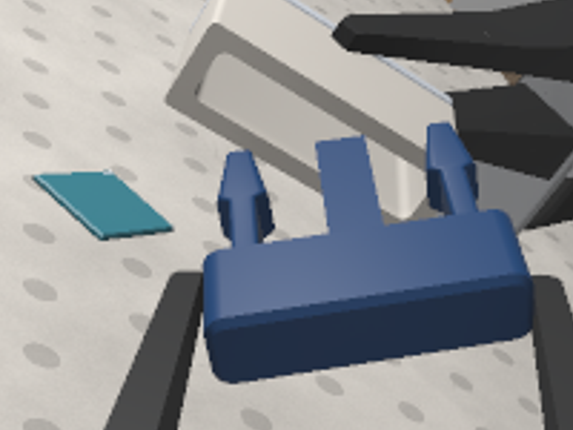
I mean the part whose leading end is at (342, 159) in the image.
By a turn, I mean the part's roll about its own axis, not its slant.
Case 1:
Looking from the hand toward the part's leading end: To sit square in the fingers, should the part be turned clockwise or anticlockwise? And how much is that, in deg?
Clockwise, 5.9°

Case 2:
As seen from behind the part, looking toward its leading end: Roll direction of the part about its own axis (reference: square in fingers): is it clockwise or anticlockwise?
Anticlockwise

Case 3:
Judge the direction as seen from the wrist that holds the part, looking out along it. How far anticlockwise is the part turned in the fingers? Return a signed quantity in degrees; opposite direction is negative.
5.9

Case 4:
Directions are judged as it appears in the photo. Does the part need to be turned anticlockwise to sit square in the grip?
No
